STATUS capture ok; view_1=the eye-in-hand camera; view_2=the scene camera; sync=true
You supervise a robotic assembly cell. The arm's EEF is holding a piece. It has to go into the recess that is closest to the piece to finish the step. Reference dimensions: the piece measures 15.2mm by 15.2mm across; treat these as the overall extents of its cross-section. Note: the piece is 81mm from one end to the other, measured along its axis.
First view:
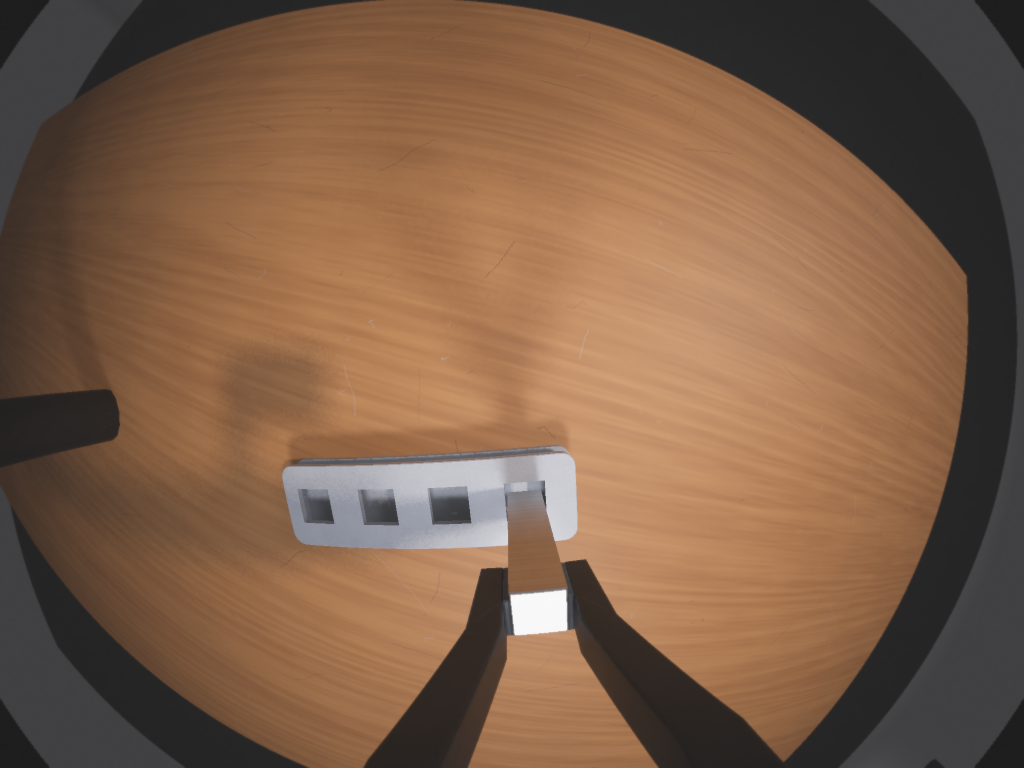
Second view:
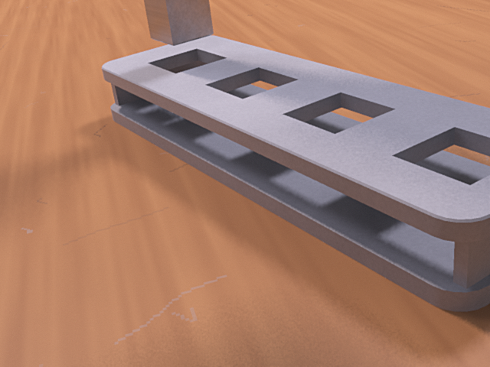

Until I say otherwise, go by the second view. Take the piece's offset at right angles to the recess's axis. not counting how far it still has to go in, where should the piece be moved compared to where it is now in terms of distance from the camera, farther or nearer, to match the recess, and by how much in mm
farther, 0.8 mm
